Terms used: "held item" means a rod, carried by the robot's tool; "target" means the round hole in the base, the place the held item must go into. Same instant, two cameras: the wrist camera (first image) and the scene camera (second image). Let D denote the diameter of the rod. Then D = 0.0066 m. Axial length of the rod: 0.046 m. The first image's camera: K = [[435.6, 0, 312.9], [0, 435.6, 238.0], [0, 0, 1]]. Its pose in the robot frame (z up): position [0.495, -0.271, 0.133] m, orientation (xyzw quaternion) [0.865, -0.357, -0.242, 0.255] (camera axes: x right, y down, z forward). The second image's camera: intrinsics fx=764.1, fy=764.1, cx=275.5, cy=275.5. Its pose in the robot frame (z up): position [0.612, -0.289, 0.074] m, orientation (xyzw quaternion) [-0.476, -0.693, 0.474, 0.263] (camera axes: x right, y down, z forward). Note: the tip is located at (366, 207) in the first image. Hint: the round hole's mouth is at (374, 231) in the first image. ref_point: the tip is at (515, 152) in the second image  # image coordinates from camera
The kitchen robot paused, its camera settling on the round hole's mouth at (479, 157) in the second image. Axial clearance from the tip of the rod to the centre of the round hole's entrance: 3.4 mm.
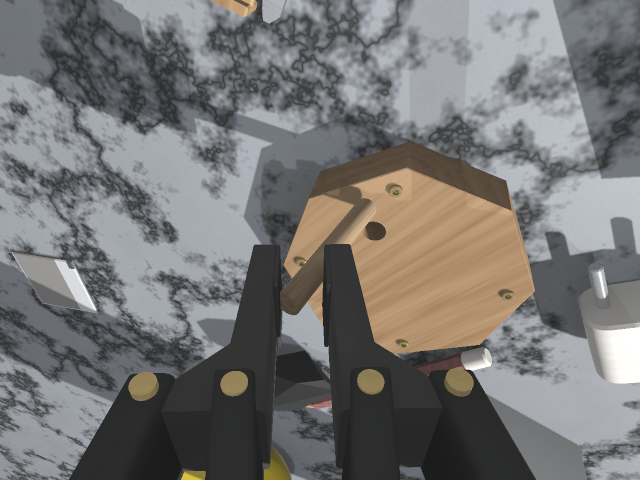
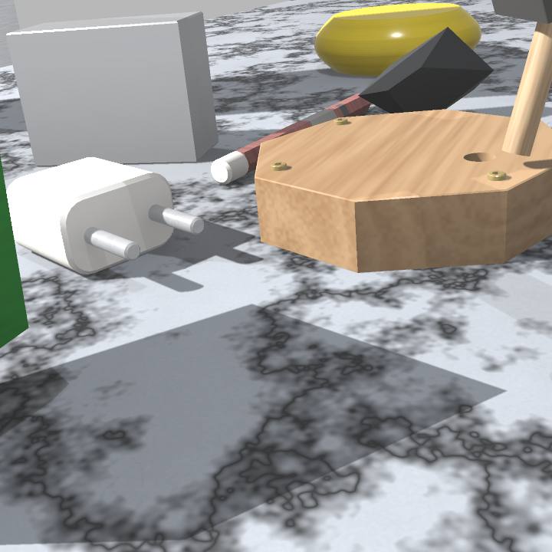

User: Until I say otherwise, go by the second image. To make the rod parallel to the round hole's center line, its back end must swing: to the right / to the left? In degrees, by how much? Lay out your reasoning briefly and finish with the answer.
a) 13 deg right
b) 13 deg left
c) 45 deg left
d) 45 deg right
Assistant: Tip at (515, 152)
20 mm back along its center line: (540, 66)
If it were straight, that would be at (519, 66)
The difference has a component of 21.2 px to the right
At about 4.64 px/mm, that's 21.2 / 4.64 = 4.6 mm
Its back end leans asin(4.6 / 20) = 13° that way, so its tip points to the left
Answer: b
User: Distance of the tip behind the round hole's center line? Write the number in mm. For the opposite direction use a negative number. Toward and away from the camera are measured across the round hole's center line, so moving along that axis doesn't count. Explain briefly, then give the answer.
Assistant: The second image: tip at (515, 152), round hole at (479, 157)
The first image: tip at (366, 207), round hole at (374, 231)
Let g be the gap along the axis, d the offset away from the second image's camera, and s the offset to the right in the second image
s ≈ 8.4 mm
In the second image it looks 0.9 mm out along the axis: 0.96 g + 0.28 d - 0.01 s = 0.9
In the first image it looks -6.7 mm out along the axis: 0.62 g + 0.71 d - 0.35 s = -6.7
Solving: g = 3.4 mm, d = -8.3 mm
Answer: -8.3
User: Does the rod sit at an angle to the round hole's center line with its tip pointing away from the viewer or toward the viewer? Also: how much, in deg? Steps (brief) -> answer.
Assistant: If it were straight, the rod would be seen about 74° from end-on
It's seen about 84° from end-on
Its back end leans 84 - 74 = 10° away from the viewer, so its tip points toward the viewer
Answer: 10 deg toward
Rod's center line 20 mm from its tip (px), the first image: (336, 244)
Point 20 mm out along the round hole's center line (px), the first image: (365, 271)
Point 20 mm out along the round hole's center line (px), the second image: (481, 76)
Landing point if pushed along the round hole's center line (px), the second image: (515, 166)
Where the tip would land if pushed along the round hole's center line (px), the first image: (368, 201)
